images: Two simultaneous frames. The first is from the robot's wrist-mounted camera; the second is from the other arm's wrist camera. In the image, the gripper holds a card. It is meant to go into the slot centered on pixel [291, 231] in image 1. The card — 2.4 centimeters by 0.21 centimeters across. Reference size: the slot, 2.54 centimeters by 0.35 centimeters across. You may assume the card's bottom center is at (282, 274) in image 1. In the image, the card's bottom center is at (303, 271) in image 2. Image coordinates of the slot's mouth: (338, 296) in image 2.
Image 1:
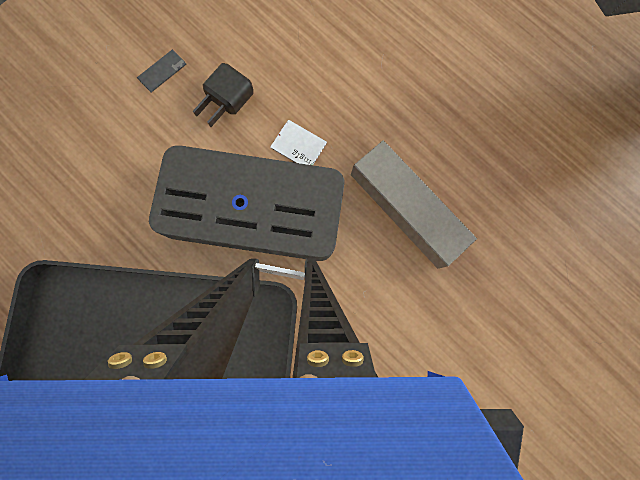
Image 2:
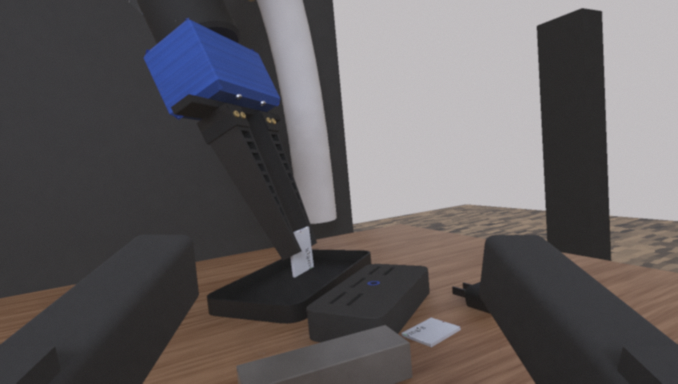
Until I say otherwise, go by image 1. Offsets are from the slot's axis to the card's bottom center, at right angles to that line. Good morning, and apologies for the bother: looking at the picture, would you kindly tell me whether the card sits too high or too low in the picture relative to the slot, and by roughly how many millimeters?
Too low, by 27.5 mm

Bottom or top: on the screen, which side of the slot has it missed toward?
bottom

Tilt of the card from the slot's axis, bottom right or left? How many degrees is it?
2 deg left

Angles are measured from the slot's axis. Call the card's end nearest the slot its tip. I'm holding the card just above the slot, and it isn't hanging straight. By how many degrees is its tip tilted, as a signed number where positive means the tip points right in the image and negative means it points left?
-2°

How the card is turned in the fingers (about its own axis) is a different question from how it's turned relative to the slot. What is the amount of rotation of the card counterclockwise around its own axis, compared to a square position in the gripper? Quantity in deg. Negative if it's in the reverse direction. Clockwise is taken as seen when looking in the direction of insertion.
-11
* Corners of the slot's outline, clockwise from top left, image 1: (271, 225), (311, 231), (311, 237), (270, 231)
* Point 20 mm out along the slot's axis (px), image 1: (289, 225)
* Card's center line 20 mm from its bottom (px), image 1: (281, 271)
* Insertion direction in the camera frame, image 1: [-0.03, 0.16, 0.99]
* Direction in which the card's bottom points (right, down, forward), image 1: [-0.07, 0.15, 0.99]
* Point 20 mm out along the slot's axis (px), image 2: (335, 270)
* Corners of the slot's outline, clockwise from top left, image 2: (327, 302), (344, 290), (348, 291), (332, 303)
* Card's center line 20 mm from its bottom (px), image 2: (300, 246)
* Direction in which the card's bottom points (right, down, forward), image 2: [0.11, 0.99, 0.12]
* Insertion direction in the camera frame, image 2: [0.09, 0.99, 0.08]
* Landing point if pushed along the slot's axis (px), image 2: (305, 294)
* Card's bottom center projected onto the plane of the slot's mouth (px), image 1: (284, 276)

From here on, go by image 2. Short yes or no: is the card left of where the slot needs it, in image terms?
Yes
